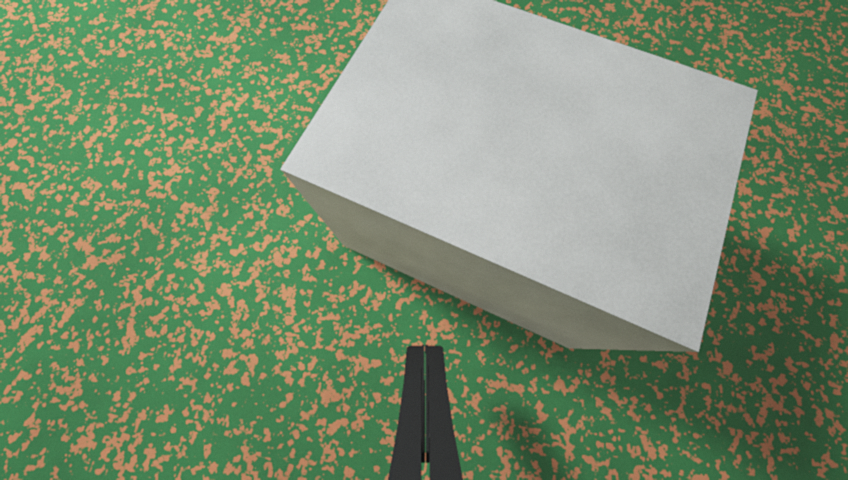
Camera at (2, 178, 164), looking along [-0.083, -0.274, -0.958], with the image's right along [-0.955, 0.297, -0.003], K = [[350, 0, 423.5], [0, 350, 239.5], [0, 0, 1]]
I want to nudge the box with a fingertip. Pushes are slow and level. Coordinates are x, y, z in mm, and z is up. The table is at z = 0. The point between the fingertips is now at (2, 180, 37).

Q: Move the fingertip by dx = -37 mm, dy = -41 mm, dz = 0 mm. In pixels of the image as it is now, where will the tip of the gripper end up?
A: (484, 213)

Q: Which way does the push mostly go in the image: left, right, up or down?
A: up

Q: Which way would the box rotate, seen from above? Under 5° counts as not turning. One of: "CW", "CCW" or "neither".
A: neither
